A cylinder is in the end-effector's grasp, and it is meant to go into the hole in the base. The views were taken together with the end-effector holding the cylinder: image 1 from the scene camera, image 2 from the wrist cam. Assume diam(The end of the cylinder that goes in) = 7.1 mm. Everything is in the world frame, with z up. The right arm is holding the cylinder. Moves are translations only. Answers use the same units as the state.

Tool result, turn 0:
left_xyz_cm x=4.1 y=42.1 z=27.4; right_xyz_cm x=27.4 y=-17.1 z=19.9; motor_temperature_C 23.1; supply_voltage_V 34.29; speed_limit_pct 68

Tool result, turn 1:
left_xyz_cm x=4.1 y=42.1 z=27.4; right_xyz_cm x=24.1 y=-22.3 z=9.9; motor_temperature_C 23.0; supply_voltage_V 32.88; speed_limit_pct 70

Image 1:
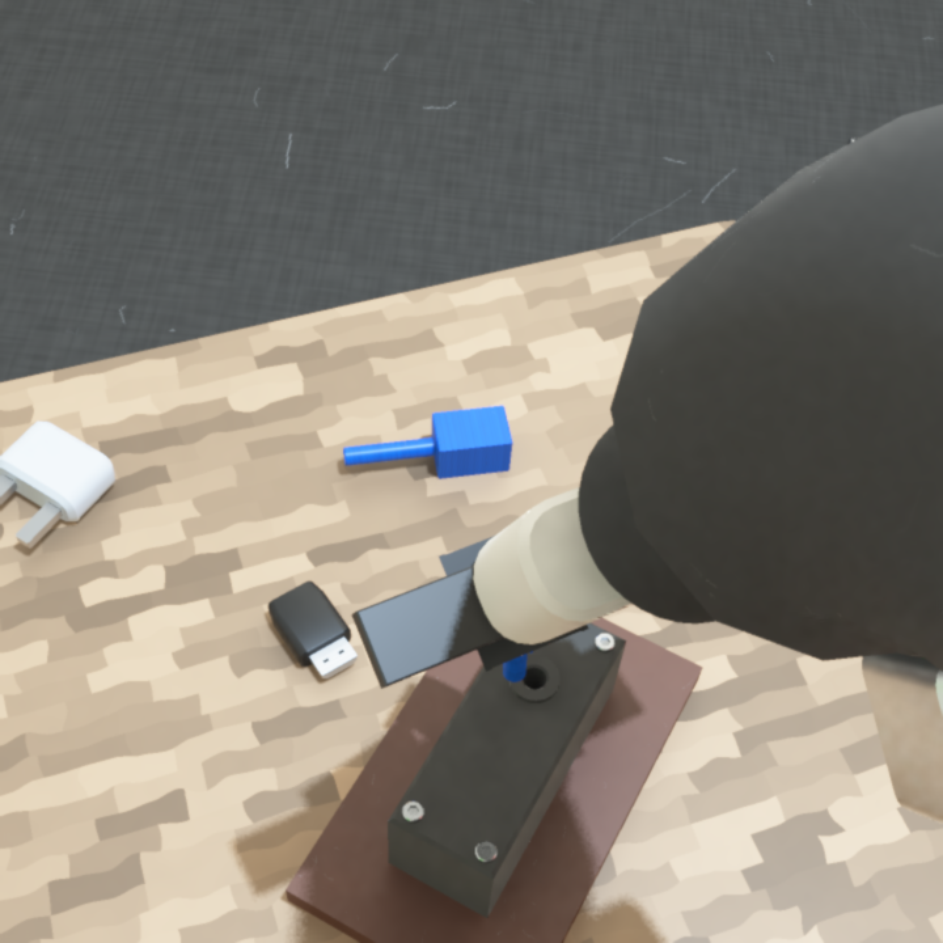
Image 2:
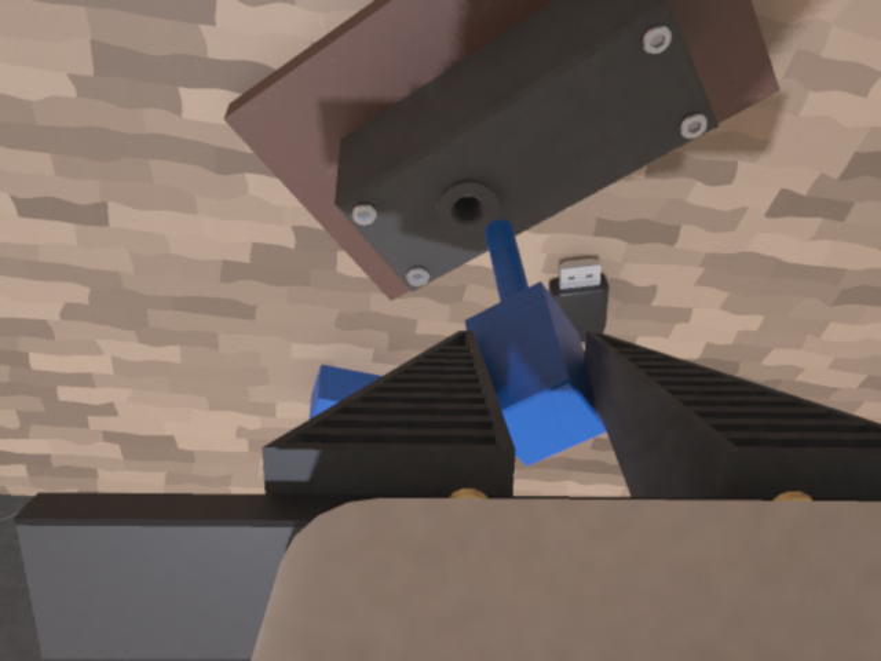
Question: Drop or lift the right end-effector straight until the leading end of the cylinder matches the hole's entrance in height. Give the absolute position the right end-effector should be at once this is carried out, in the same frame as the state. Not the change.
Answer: x=24.1 y=-22.3 z=9.2
